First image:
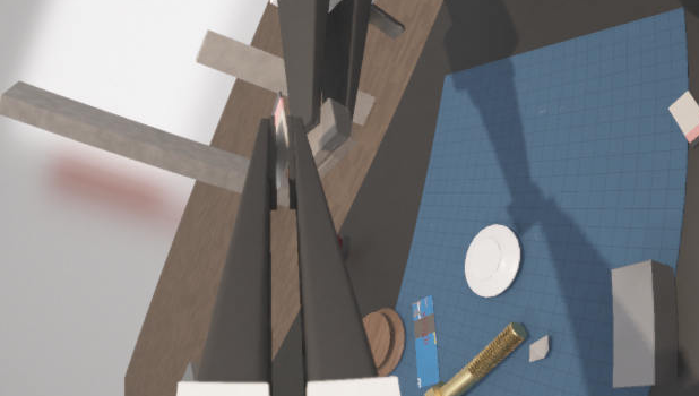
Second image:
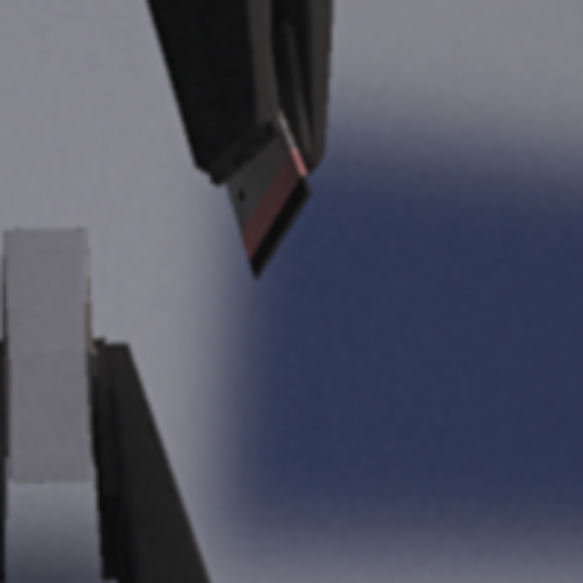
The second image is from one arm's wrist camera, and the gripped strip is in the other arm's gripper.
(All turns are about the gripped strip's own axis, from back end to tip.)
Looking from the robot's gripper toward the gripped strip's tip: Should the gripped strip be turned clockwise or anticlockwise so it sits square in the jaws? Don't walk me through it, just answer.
Anticlockwise
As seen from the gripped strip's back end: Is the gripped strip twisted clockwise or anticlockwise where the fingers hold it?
Clockwise
